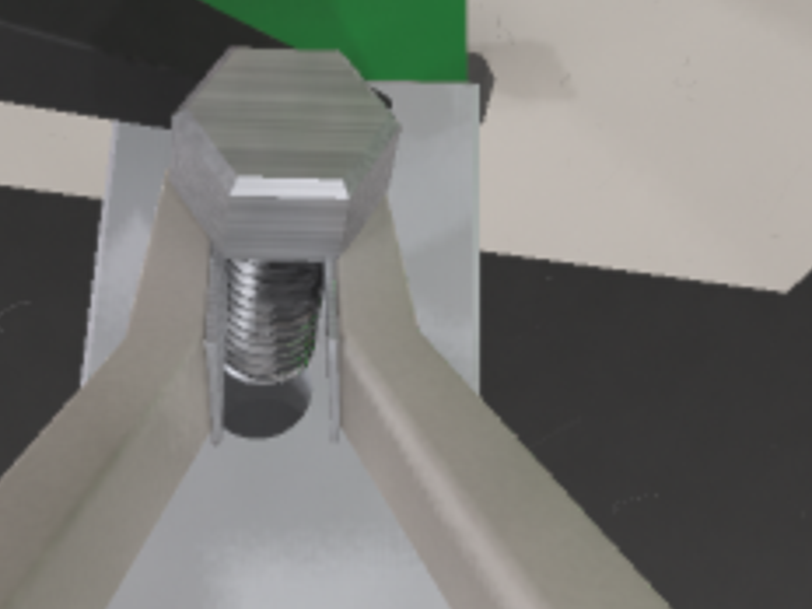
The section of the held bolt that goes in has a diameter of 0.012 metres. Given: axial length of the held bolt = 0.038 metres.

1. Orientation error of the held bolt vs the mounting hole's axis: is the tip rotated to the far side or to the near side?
Near side

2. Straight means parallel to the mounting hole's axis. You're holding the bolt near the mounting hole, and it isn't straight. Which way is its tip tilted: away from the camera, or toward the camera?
toward

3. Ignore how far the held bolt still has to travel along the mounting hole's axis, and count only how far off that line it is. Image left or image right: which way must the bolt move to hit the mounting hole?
Image left

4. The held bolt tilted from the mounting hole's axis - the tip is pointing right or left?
Left

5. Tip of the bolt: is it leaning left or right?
Left.

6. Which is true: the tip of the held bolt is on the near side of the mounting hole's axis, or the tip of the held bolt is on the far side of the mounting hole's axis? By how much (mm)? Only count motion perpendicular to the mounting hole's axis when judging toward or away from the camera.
1 mm to the far side

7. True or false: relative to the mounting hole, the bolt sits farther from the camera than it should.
True
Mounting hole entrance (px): (258, 388)
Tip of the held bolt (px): (262, 343)
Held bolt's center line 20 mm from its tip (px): (275, 232)
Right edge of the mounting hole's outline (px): (312, 382)
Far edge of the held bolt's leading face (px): (257, 302)
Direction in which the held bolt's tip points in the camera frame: [-0.08, 0.62, 0.78]
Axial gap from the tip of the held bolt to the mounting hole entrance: 10 mm
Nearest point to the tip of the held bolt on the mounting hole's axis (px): (254, 355)
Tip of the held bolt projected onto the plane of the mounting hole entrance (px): (265, 376)
